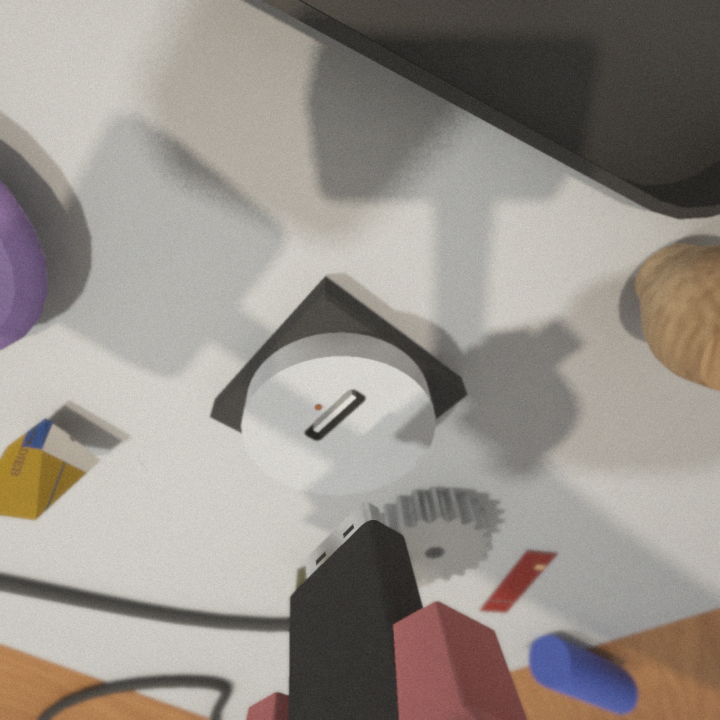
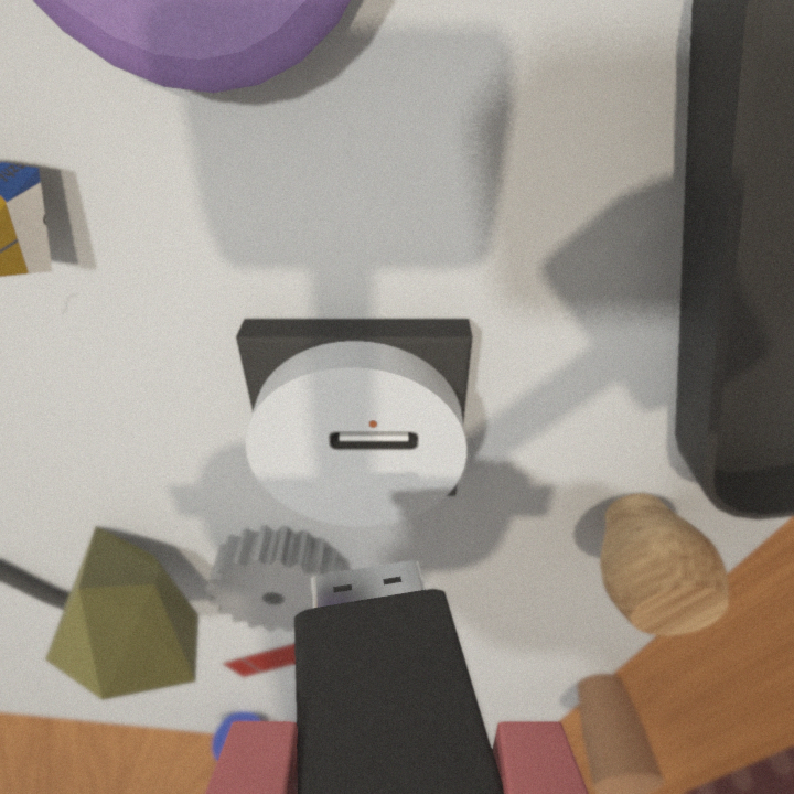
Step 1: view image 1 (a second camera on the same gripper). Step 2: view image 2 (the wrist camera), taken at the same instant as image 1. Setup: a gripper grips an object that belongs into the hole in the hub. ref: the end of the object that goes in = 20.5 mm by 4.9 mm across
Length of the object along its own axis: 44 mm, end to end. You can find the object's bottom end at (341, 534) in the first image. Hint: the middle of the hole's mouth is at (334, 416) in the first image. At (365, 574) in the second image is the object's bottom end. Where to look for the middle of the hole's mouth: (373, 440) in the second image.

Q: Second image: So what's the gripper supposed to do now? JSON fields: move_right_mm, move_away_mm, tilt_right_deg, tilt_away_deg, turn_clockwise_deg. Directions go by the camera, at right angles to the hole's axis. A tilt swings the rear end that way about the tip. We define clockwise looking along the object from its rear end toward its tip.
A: {"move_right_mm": 0.3, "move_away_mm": -1.8, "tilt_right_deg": -10, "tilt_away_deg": 5, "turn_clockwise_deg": 0}
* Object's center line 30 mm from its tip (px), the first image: (359, 680)
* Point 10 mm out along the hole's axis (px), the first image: (334, 443)
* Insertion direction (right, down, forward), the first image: [-0.06, -0.60, 0.80]
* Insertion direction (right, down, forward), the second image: [0.00, -0.62, 0.79]
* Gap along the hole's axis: 35.1 mm
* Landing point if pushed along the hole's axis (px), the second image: (372, 446)
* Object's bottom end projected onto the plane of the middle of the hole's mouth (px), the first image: (338, 420)
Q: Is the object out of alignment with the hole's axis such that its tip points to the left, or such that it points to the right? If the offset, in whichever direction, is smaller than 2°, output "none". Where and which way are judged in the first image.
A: Left
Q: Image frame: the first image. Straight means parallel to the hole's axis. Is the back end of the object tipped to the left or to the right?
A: right
